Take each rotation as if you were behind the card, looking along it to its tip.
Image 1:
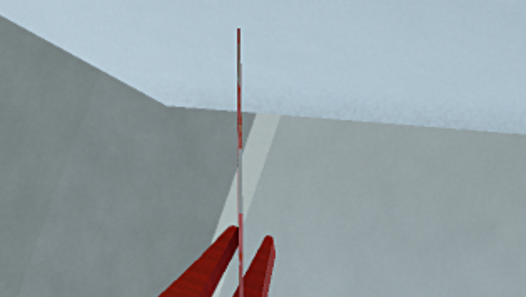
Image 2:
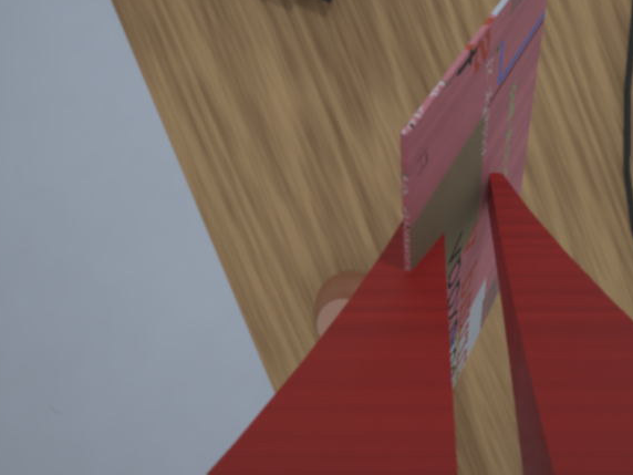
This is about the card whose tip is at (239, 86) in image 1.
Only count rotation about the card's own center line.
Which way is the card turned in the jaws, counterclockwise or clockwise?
Clockwise
